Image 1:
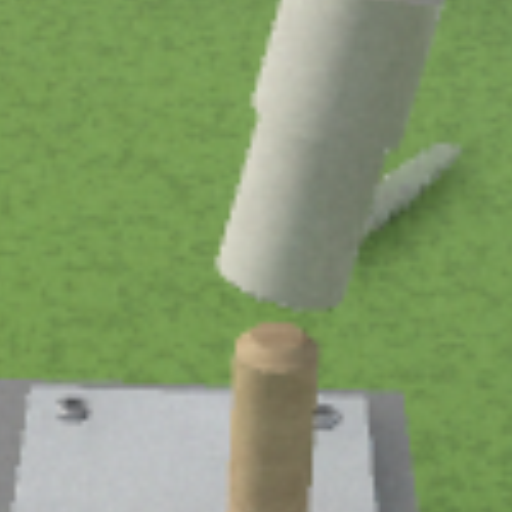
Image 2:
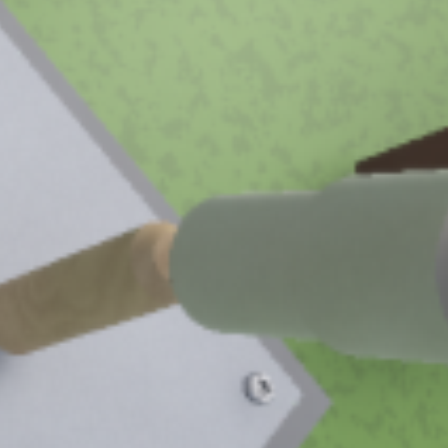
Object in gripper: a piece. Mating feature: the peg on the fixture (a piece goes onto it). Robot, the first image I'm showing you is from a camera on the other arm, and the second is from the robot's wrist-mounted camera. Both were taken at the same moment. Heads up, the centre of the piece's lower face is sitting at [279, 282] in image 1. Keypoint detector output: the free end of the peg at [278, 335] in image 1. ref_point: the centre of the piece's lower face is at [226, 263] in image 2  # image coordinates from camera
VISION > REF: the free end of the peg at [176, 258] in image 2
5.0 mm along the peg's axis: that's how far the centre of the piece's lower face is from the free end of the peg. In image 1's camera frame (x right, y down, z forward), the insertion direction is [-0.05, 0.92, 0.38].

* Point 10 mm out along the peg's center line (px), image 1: [283, 250]
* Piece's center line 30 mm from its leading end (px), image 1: [360, 8]
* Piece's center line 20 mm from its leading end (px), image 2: [383, 265]
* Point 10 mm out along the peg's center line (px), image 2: [248, 232]
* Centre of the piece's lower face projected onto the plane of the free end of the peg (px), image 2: [191, 275]
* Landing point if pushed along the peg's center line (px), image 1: [277, 324]

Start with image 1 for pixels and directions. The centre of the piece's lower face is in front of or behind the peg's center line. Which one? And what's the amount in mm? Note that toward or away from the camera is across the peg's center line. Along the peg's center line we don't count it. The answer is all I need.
Behind, 2.3 mm

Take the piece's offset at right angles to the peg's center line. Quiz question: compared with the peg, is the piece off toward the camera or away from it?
Away from it

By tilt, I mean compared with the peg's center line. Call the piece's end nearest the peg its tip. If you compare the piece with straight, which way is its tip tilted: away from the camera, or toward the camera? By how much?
Toward the camera, 9 degrees

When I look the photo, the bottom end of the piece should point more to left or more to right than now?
right

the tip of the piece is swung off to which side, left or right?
left

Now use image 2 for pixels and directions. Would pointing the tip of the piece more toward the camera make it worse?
No

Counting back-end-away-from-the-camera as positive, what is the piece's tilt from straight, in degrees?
-9 degrees

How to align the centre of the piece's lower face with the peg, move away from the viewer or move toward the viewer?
Toward
